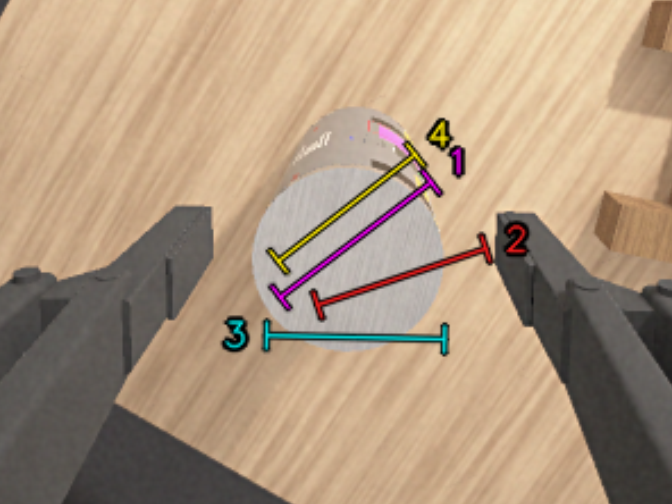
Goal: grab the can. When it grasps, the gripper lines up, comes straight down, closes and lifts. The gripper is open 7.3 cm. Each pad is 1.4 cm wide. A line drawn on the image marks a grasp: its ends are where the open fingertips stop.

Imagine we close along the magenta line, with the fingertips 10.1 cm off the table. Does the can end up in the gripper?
Yes
